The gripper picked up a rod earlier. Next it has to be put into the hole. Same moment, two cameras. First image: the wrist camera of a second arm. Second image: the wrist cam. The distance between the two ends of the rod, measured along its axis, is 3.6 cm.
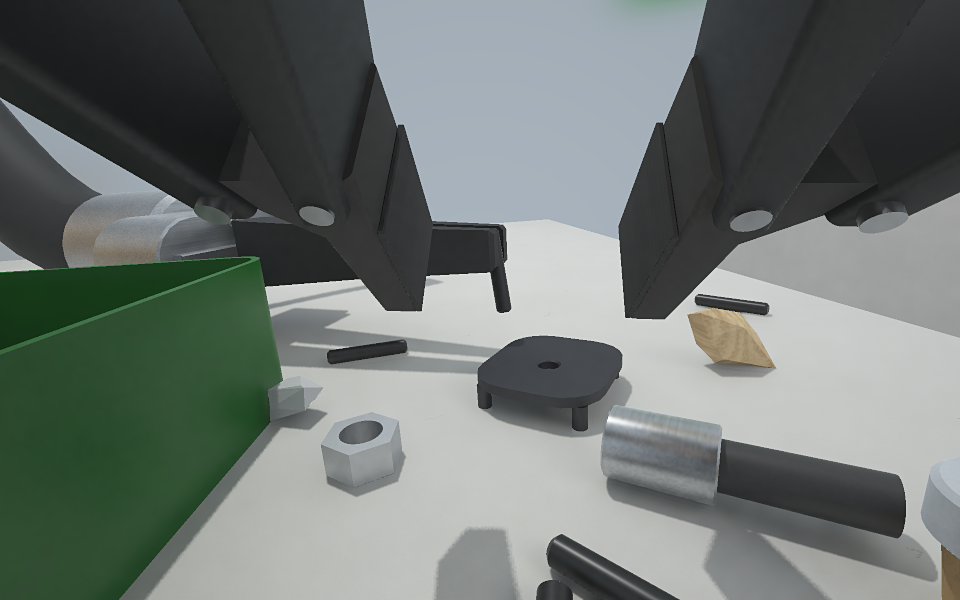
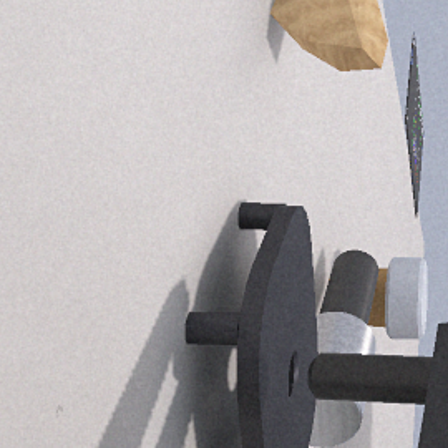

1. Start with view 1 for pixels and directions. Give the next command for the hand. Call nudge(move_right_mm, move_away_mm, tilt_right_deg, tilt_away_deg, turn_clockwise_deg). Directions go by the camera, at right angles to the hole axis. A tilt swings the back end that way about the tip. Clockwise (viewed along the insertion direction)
nudge(16.4, -33.5, 7, -11, 0)
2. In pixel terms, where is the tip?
(504,312)
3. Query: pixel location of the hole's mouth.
(548,364)
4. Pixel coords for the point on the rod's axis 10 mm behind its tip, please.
(500,289)
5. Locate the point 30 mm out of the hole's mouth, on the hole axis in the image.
(546,283)
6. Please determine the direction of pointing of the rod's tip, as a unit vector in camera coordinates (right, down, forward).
[0.17, 0.98, 0.05]
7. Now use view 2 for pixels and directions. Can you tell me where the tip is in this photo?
(313,375)
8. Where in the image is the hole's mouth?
(293,376)
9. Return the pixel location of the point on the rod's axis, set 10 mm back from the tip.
(378,378)
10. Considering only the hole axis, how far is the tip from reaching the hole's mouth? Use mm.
9.9 mm
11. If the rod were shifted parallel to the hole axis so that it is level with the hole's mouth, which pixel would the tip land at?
(245,374)
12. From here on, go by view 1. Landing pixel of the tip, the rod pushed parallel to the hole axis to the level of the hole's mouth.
(505,333)
